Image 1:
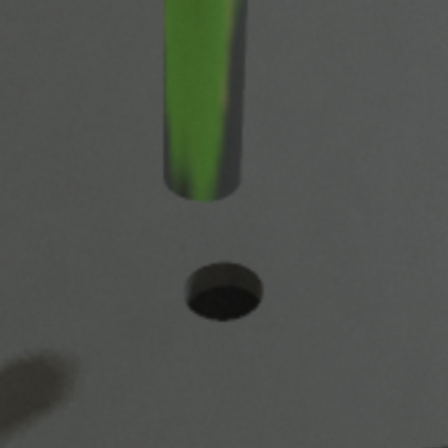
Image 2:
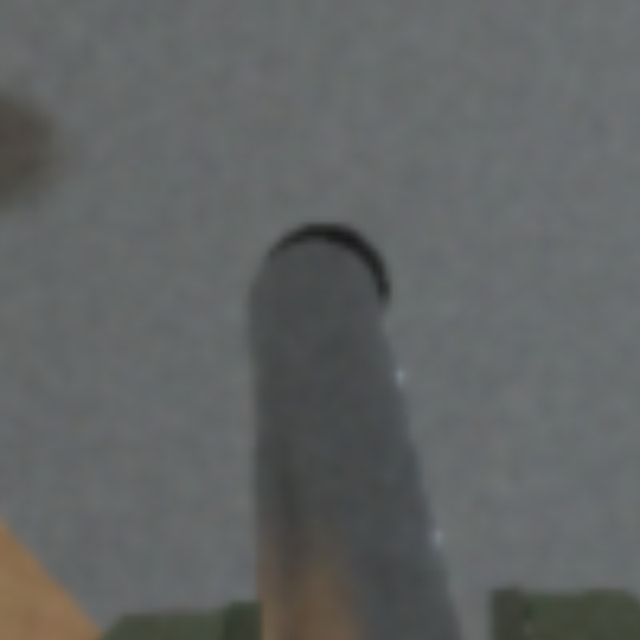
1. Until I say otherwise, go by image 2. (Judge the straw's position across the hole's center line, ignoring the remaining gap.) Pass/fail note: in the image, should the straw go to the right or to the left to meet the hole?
To the left
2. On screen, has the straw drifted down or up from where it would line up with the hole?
Up
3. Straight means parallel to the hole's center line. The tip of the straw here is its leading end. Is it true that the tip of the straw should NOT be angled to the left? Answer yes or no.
yes
